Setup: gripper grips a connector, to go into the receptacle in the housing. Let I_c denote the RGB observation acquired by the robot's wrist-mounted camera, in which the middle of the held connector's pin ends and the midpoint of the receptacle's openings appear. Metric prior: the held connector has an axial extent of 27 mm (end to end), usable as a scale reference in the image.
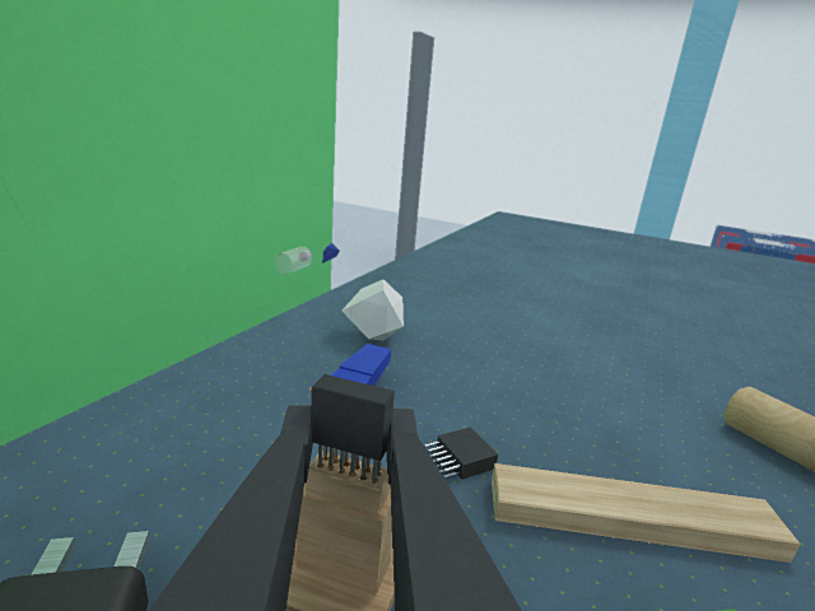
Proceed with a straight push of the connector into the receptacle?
Yes. It's lined up and straight, so slide it straight in.

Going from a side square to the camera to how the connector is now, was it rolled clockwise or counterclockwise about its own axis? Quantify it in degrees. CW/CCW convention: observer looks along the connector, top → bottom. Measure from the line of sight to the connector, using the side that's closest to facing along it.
clockwise, 21°

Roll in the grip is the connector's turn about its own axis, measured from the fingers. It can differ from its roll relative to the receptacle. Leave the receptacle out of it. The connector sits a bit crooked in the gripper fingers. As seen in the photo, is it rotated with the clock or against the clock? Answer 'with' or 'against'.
with

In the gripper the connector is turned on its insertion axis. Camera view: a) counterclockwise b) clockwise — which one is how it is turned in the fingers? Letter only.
b

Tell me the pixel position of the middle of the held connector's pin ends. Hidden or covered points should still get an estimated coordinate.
(349, 466)

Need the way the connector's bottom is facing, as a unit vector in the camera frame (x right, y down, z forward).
[-0.09, 0.93, 0.36]

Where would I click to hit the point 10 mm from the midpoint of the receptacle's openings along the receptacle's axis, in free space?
(350, 441)

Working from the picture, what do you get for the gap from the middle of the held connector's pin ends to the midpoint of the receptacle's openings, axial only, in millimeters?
1 mm

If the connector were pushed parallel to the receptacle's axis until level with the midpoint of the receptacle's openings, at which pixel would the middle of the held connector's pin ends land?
(349, 469)

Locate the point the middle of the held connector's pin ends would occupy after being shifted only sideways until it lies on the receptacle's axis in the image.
(349, 465)
